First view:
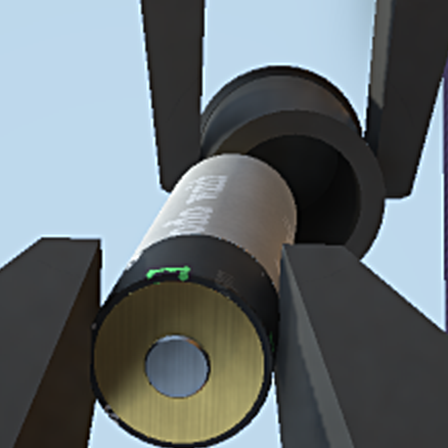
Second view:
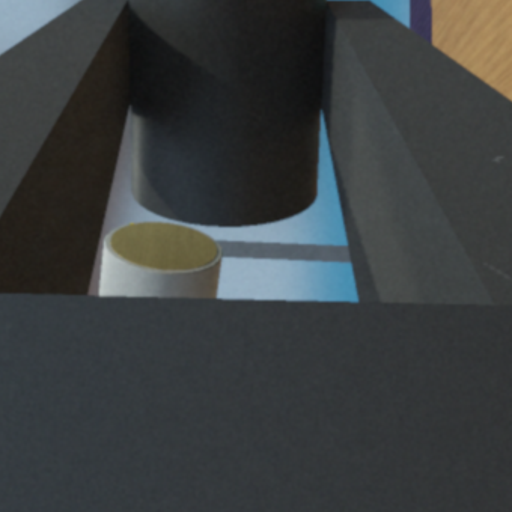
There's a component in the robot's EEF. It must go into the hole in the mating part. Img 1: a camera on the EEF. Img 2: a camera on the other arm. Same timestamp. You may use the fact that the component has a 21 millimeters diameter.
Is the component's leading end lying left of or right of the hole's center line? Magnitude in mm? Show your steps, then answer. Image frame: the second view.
Tip at (163, 244), hole at (224, 188)
Gap along the axis ≈ 10.9 mm
Pushed straight in, it lands at (163, 187)
Its miss has a component of 60.5 px left
Scale that way ≈ 5.8 px/mm
Offset = 60.5 / 5.8 = 10.4 mm
Answer: Left, 10.4 mm
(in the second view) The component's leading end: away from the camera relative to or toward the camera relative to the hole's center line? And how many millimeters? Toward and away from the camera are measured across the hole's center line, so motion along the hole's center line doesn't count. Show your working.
The second view: tip at (163, 244), hole at (224, 188)
The first view: tip at (232, 218), hole at (291, 204)
Let g be the gap along the axis, d the offset away from the second view's camera, and s the offset to the right in the second view
s ≈ -10.4 mm
In the second view it looks 10.1 mm out along the axis: 0.93 g - 0.38 d - 0.01 s = 10.1
In the first view it looks -0.6 mm out along the axis: 0.25 g + 0.9 d + 0.34 s = -0.6
Solving: g = 10.8 mm, d = 0.2 mm
Answer: Away, 0.2 mm
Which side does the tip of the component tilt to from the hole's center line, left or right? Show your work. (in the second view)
Tip at (163, 244)
10 mm back along its center line: (158, 295)
If it were straight, that would be at (164, 295)
The difference has a component of 6.1 px left
At about 5.59 px/mm, that's 6.1 / 5.59 = 1.1 mm
Its tail end leans asin(1.1 / 10) = 6° that way, so its tip points right
Answer: Right
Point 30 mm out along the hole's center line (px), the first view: (305, 253)
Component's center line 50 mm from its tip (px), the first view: (198, 309)
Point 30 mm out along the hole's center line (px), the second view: (221, 341)
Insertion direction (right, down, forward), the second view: [0.01, -0.96, -0.28]
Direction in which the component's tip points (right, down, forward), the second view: [0.11, -0.96, -0.26]
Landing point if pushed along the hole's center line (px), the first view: (230, 202)
